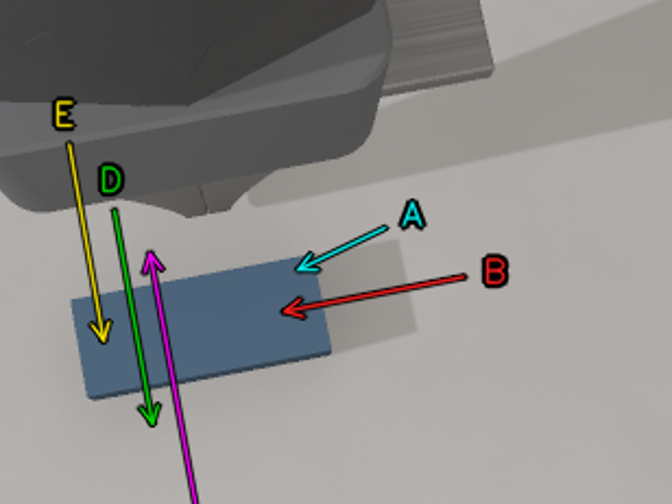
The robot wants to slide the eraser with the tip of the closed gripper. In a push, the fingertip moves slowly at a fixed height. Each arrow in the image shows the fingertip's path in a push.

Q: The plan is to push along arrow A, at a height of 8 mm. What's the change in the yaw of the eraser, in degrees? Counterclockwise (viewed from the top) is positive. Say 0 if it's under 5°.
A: 0
